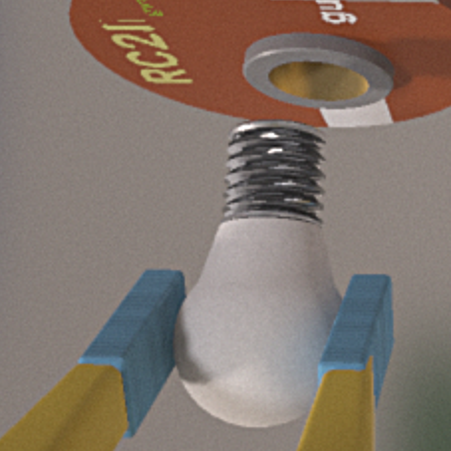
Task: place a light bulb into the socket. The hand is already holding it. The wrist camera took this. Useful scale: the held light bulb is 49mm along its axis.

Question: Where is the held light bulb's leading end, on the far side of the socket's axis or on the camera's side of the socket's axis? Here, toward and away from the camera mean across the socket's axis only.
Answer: Camera's side
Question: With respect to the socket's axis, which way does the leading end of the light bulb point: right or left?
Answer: Left
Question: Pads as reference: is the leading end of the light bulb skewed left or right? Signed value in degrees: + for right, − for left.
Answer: -2
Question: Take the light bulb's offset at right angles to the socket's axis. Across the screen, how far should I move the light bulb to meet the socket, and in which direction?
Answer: 5.7 mm to the right
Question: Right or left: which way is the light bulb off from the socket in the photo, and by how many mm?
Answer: Left, 5.7 mm
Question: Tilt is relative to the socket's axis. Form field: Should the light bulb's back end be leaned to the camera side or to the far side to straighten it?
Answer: The back end should be leaned 2° to the camera side.
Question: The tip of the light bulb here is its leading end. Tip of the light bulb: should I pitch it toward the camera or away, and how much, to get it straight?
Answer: Away, 2°
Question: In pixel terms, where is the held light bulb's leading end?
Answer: [279, 133]
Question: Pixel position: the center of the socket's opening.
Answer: [318, 81]
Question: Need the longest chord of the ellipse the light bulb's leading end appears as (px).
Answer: 91 px
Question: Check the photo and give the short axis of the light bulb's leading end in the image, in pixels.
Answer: 27 px
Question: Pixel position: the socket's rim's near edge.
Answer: [321, 62]
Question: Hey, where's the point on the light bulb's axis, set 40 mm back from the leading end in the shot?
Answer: [261, 369]
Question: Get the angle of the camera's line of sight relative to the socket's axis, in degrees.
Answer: 67 degrees
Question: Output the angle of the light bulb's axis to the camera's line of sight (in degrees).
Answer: 72 degrees
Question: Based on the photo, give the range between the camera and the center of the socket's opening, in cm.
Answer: 20.6 cm
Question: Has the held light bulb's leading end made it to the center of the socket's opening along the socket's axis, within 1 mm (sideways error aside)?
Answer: No
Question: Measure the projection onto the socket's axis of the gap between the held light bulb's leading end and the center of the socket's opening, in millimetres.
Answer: 12.4 mm
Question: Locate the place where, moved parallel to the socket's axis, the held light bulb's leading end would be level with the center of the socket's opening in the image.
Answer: [287, 68]
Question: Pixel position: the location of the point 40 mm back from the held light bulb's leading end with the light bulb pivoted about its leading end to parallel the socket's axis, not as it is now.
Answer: [249, 367]
